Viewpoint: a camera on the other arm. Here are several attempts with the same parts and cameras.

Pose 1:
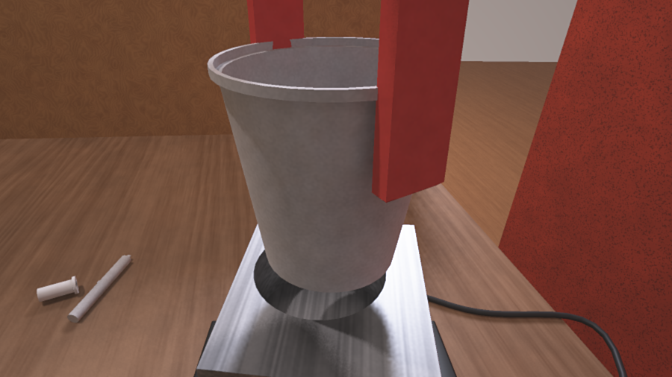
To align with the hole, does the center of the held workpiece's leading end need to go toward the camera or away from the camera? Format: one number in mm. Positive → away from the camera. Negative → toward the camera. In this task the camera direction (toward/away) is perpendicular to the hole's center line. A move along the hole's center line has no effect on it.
4.6
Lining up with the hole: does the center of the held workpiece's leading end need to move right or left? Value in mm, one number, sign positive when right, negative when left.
-2.7
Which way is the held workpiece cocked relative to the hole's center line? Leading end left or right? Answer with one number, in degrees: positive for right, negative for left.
0
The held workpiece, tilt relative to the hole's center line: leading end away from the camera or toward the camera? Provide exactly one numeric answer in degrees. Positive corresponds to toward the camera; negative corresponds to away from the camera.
0
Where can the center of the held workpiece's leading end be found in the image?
[329, 246]
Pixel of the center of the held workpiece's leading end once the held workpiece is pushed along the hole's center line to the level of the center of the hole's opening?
[329, 279]

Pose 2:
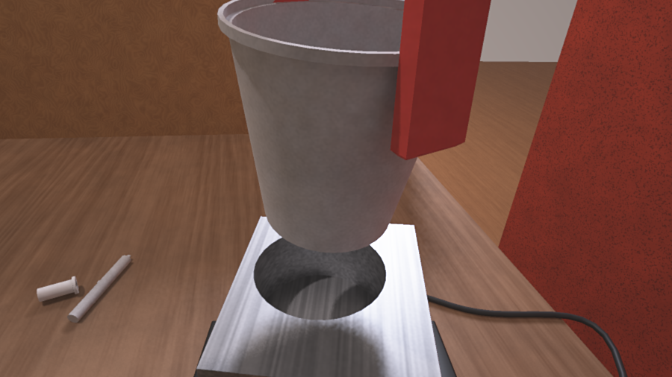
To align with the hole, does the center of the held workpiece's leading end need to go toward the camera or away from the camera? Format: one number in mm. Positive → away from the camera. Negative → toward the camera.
-1.2
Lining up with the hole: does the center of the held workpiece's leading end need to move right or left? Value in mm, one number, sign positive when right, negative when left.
-2.2
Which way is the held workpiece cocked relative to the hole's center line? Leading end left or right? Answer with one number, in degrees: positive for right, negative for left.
-4
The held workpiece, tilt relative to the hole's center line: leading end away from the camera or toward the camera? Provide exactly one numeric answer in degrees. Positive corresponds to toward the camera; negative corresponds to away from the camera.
-6
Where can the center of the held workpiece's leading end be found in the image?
[327, 207]
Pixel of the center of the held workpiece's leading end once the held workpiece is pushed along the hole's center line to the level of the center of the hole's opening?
[327, 265]

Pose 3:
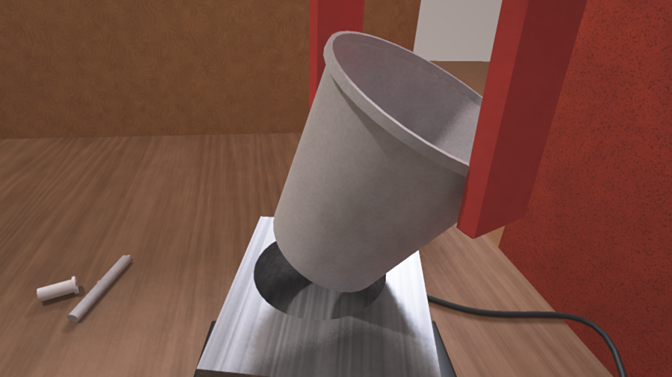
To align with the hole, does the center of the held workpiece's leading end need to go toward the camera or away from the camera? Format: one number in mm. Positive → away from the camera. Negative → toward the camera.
-1.4
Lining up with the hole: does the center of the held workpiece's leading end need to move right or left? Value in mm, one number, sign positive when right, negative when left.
-2.5
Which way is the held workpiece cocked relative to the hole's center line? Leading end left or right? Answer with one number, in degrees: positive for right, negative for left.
-26
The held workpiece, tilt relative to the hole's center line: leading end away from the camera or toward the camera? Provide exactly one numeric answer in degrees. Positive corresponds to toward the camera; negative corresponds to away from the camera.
-10
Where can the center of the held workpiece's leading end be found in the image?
[328, 239]
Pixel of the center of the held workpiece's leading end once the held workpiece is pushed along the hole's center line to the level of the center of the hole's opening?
[328, 264]

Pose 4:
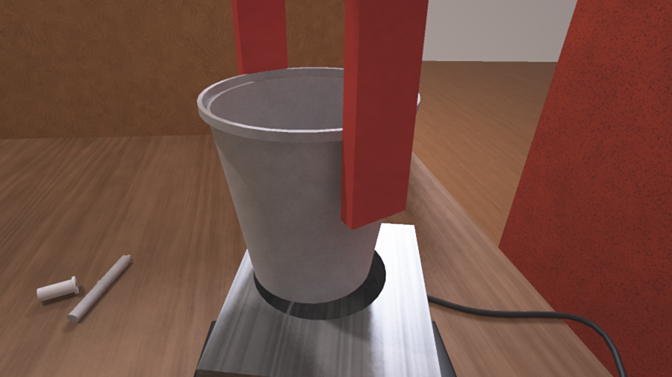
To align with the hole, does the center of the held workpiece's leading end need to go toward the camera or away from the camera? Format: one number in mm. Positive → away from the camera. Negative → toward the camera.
-1.1
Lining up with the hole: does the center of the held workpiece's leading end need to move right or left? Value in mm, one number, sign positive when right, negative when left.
2.3
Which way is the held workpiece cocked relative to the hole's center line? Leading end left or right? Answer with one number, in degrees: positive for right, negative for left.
0
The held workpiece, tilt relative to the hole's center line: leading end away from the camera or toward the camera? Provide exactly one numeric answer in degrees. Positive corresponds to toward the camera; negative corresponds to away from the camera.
0
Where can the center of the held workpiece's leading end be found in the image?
[311, 259]
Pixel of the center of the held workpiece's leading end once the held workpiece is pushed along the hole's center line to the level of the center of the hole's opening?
[311, 265]

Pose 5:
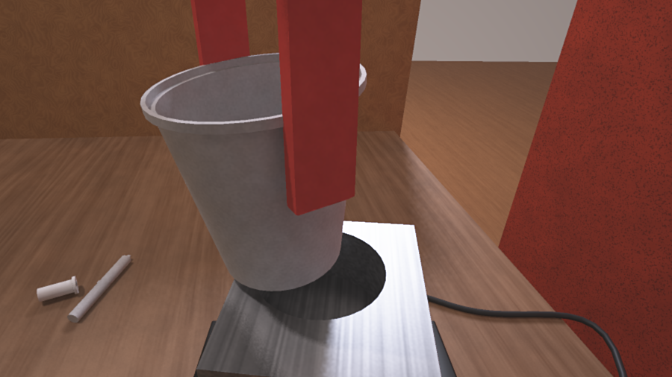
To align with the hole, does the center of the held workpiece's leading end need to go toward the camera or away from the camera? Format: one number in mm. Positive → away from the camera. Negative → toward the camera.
-3.5
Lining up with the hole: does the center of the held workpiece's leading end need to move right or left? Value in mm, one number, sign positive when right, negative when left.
10.4
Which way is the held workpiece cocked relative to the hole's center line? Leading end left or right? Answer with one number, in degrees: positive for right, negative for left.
5
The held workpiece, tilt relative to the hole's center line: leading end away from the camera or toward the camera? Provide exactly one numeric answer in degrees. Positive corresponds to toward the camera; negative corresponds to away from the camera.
-2
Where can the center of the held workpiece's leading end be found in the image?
[282, 247]
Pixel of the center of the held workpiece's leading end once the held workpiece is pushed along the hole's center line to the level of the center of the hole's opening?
[283, 261]

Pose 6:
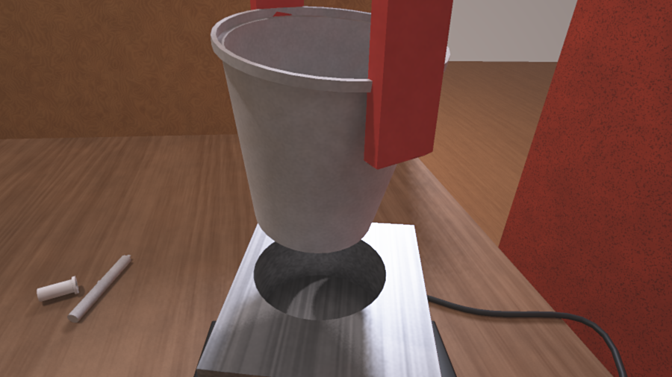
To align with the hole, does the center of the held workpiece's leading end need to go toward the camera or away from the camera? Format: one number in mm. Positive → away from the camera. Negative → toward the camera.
-6.9
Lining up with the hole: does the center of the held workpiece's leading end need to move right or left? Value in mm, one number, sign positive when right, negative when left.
1.5
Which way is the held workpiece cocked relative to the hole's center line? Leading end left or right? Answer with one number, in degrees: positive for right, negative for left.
-5
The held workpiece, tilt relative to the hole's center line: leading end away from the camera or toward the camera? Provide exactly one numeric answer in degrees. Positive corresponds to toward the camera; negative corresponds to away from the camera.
-8
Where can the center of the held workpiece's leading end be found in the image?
[313, 209]
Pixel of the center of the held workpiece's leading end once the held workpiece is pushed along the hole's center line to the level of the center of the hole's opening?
[314, 252]

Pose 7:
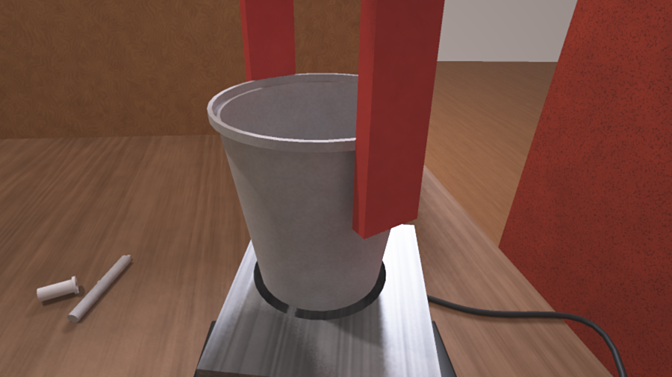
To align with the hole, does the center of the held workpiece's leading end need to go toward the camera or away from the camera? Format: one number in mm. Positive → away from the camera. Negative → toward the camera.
0.0
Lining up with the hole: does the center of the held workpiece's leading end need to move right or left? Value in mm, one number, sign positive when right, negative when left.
0.0
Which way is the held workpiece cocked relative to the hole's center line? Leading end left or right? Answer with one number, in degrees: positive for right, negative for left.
0
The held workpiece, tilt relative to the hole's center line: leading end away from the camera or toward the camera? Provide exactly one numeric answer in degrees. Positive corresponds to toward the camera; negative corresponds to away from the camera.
0
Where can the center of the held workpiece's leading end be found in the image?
[319, 266]
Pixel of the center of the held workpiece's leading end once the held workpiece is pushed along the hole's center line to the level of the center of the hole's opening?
[319, 268]

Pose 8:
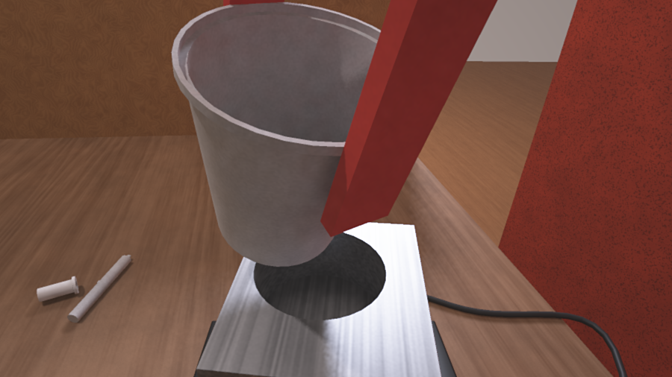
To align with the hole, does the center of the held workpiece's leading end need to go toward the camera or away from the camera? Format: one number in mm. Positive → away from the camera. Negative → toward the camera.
-5.6
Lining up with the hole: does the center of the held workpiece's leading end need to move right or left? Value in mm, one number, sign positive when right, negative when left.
11.4
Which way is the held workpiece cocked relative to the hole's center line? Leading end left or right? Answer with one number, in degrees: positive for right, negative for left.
-10
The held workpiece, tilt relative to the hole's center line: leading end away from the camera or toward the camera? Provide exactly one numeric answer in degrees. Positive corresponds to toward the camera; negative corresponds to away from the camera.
-19
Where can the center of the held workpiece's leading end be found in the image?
[277, 214]
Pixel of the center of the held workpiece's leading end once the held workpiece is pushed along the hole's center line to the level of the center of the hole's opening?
[280, 257]
